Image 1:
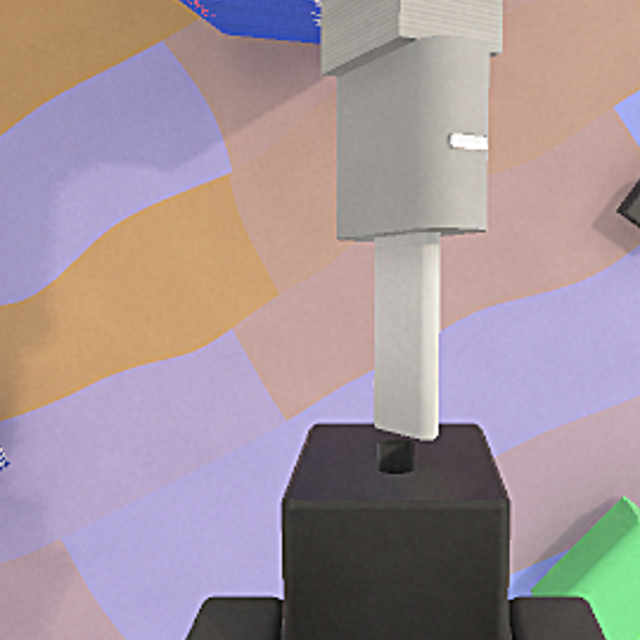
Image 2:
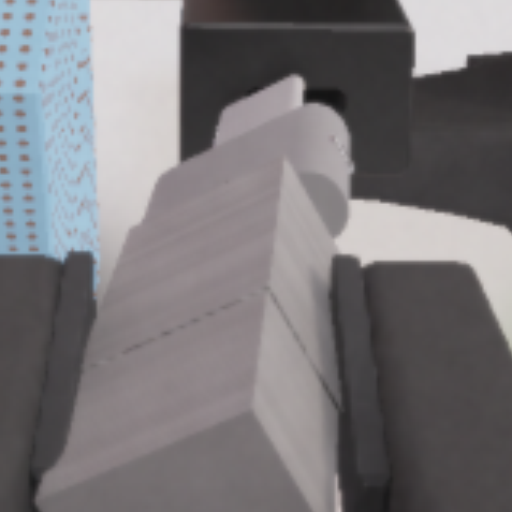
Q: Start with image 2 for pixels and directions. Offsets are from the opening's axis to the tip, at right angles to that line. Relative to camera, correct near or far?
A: Far

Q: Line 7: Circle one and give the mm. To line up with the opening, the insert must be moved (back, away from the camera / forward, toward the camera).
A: Back, away from the camera, 1 mm

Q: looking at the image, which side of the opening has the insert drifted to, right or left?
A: left

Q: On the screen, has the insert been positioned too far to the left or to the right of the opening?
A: It has been positioned too far to the left.

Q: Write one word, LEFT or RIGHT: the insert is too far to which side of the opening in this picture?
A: LEFT

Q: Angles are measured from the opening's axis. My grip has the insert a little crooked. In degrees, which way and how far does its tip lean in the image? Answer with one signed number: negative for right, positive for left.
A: -6°

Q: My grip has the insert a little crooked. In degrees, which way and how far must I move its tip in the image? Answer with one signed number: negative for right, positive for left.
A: 6°

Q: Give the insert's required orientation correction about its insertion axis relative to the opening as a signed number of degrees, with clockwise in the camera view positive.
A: 30°

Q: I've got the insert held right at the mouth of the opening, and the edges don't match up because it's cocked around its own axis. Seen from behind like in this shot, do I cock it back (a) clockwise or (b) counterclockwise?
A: a

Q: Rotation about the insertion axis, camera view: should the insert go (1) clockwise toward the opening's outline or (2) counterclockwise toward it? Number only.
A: 1

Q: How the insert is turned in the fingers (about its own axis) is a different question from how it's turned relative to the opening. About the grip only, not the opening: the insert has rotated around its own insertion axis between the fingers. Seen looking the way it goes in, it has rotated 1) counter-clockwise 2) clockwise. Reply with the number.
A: 1
